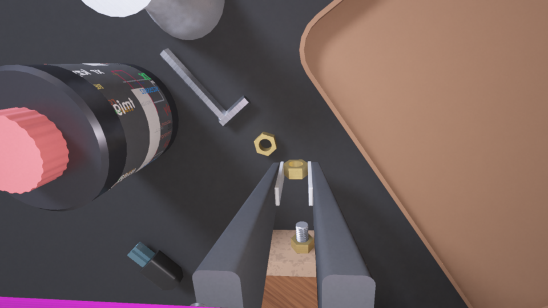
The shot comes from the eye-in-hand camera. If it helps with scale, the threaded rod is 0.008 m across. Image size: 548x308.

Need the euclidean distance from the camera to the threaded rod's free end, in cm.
18.1 cm

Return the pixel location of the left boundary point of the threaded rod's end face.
(296, 224)

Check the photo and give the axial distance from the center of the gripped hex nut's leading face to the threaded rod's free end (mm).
36.1

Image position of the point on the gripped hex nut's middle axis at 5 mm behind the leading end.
(295, 166)

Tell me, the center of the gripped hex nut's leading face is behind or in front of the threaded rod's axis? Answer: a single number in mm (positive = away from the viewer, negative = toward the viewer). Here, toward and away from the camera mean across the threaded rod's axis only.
-3.8

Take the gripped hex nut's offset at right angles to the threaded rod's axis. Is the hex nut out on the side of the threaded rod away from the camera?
No

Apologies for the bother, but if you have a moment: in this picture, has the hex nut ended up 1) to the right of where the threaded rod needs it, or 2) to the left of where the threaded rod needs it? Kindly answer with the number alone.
2

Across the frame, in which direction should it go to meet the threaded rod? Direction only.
right

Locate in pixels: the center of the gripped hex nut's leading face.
(296, 174)

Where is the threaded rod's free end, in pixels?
(302, 224)

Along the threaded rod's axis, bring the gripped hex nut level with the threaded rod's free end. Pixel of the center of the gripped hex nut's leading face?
(297, 228)

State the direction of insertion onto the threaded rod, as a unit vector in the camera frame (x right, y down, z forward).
[0.05, 0.95, 0.32]

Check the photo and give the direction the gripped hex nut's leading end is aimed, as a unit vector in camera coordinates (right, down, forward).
[0.06, 0.93, 0.36]
